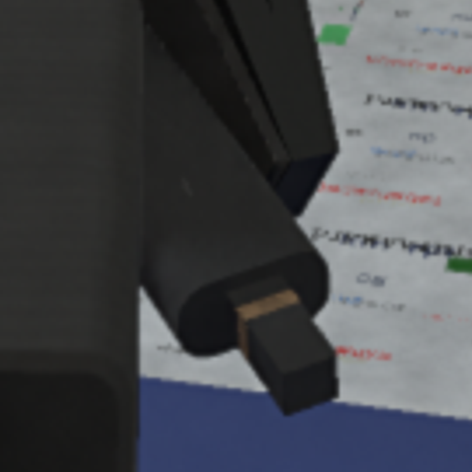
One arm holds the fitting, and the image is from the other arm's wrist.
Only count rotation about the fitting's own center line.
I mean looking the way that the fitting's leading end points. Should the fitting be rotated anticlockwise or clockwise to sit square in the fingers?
Anticlockwise
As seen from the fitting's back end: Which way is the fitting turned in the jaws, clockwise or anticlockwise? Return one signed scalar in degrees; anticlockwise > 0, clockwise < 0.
-10.8
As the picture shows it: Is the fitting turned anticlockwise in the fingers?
Yes
